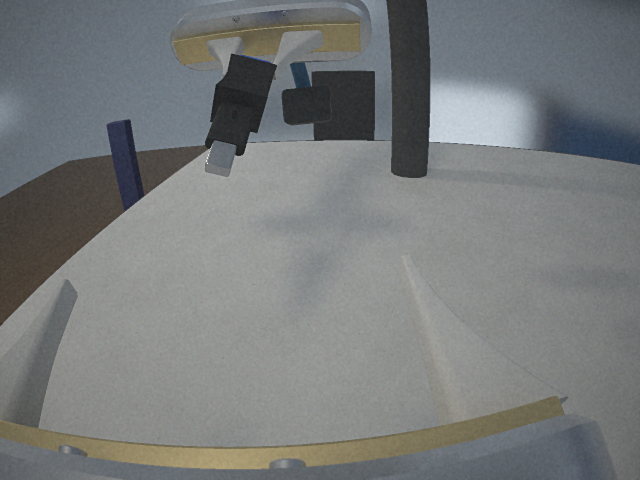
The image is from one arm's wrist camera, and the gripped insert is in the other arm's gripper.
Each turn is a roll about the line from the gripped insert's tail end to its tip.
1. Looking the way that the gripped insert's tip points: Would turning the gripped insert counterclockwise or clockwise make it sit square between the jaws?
Clockwise
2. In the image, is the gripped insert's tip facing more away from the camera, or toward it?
Toward
